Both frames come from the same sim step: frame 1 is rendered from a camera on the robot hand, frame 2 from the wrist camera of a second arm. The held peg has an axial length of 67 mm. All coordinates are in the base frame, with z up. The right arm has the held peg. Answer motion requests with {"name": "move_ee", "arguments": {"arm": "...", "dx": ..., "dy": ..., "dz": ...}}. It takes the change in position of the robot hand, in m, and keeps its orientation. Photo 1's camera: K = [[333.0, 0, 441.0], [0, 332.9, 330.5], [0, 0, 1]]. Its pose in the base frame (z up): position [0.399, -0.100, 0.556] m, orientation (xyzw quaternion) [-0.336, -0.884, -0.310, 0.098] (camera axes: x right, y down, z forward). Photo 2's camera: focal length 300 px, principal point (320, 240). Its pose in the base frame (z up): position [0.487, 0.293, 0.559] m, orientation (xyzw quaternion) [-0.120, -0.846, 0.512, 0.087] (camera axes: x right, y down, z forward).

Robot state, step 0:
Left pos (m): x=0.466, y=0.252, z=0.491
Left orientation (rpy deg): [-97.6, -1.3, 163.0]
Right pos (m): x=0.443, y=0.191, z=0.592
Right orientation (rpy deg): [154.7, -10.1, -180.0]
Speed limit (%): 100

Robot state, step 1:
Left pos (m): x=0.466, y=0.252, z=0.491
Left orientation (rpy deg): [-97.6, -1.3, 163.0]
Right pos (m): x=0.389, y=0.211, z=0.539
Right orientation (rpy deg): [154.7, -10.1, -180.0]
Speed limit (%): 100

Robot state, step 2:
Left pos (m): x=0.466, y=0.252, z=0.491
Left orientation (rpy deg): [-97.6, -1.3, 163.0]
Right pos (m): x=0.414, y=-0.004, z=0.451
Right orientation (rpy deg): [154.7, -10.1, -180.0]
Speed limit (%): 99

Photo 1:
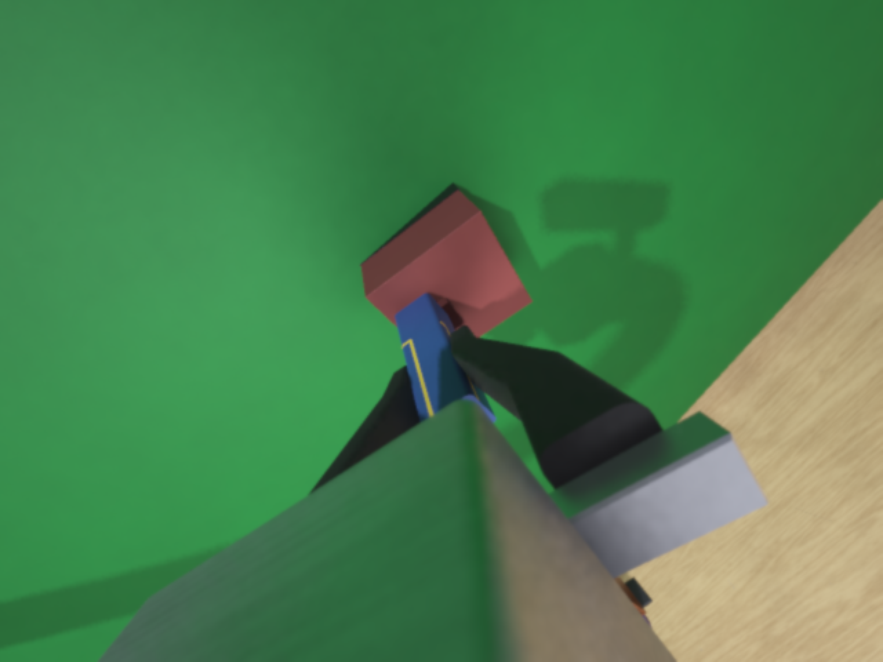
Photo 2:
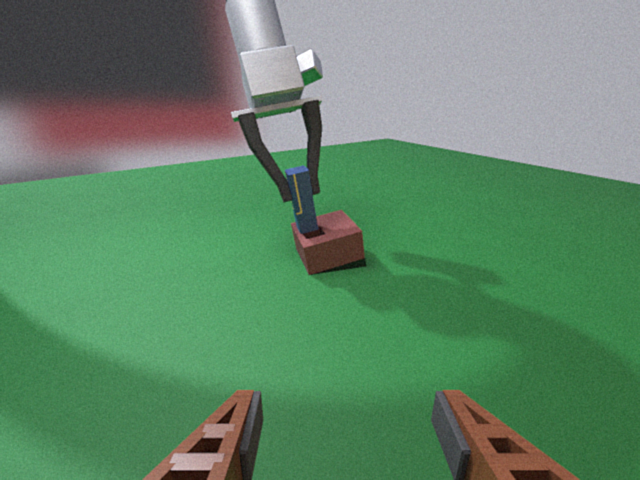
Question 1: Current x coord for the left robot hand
0.466
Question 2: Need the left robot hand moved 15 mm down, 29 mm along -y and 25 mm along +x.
{"name": "move_ee", "arguments": {"arm": "left", "dx": 0.025, "dy": -0.029, "dz": -0.015}}
